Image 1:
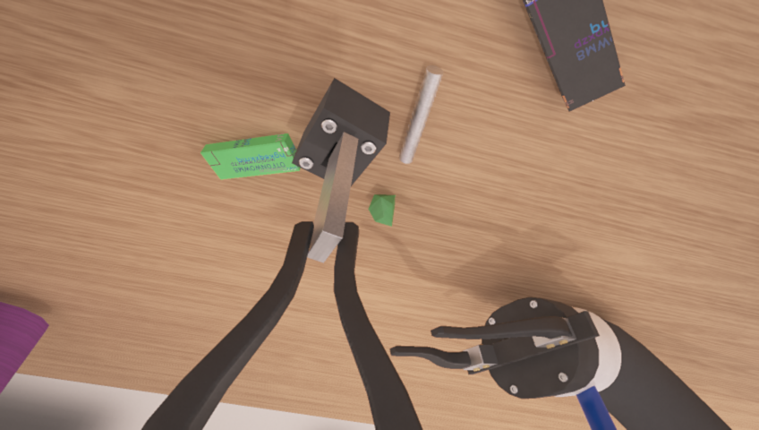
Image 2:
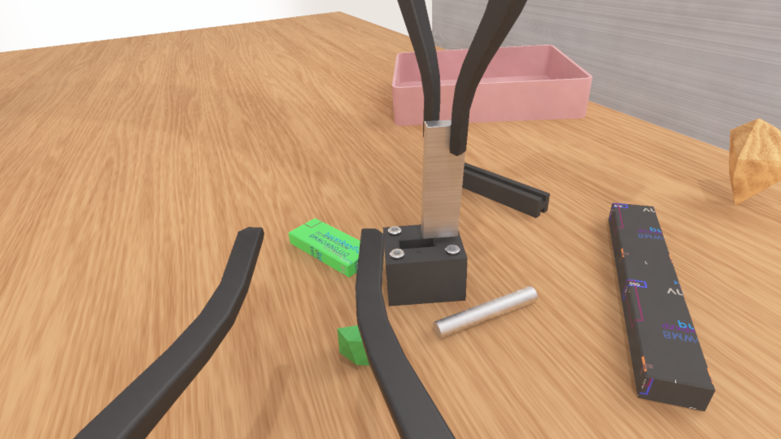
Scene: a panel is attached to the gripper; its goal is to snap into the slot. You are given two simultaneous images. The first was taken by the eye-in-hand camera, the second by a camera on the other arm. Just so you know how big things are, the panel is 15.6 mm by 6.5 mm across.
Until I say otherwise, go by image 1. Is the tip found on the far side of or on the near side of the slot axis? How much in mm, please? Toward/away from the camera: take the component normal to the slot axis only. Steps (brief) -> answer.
Image 1: tip at (343, 148), slot at (334, 158)
Image 2: tip at (439, 233), slot at (417, 242)
Let g be the gap along the axis, d the offset away from image 1's camera, and s the offset to the right in image 1
s ≈ 2.6 mm
In image 1 it looks -4.7 mm out along the axis: 0.67 g + 0.75 d - 0.01 s = -4.7
In image 2 it looks 3.8 mm out along the axis: 0.82 g - 0.2 d - 0.54 s = 3.8
Solving: g = 4.0 mm, d = -9.8 mm
Final answer: 9.8 mm to the near side
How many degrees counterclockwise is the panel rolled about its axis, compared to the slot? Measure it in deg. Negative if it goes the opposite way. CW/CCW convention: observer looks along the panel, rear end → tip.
4
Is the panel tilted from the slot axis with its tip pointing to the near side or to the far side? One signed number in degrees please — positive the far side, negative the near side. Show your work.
If it were straight, the panel would be seen about 40° from end-on
It's seen about 38° from end-on
Its rear end leans 40 - 38 = 2° to the near side, so its tip points to the far side
Final answer: 2
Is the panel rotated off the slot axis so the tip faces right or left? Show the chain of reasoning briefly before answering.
Tip at (343, 148)
50 mm back along its center line: (324, 242)
If it were straight, that would be at (319, 245)
The difference has a component of 4.4 px right
At about 3.11 px/mm, that's 4.4 / 3.11 = 1.4 mm
Its rear end leans asin(1.4 / 50) = 2° that way, so its tip points left
Final answer: Left
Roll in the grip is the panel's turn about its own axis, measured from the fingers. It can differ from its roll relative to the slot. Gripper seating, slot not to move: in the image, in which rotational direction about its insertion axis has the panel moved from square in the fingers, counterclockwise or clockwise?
Clockwise
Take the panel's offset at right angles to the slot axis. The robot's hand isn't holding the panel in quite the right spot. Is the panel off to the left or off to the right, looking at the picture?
It's off to the right.
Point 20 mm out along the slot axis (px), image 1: (326, 189)
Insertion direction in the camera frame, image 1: [0.08, -0.75, 0.65]
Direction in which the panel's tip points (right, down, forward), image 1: [0.05, -0.74, 0.68]
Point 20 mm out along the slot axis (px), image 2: (415, 204)
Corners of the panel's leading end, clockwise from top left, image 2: (420, 230), (454, 228), (457, 236), (423, 239)
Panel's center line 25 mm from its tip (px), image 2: (442, 184)
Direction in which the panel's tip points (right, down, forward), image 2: [0.02, 0.84, 0.54]
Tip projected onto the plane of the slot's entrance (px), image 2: (439, 240)
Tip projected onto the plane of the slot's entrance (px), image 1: (344, 143)
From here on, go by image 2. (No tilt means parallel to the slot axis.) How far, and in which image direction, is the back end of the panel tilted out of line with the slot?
3° to the right
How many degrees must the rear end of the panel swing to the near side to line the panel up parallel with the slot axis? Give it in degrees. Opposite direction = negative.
-1
